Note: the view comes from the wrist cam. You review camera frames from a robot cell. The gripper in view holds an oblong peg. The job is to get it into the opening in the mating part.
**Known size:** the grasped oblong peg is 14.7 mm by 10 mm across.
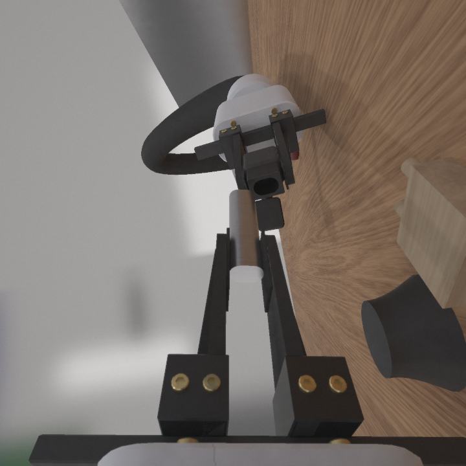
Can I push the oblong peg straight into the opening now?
No. Swing the oblong peg's back end 3° toward the viewer, pivoting on its leading end. Roll it 20° anticlockwise, as seen from its back end. Shift the oblong peg 14.5 mm to the right and 1.8 mm toward the viewer. Then push it straight in.
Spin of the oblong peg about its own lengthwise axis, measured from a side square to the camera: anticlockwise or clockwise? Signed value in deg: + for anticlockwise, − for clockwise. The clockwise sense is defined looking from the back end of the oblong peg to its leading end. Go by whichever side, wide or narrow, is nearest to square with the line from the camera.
-7
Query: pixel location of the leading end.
[241, 197]
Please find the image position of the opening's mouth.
[266, 186]
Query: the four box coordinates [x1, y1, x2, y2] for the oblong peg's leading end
[229, 189, 254, 204]
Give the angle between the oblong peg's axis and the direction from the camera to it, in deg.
32
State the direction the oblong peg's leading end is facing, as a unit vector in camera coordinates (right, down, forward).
[-0.01, -0.62, 0.78]
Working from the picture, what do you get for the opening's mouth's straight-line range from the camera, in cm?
18.4 cm
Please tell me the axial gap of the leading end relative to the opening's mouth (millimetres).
6.3
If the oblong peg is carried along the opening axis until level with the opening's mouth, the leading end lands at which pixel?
[241, 191]
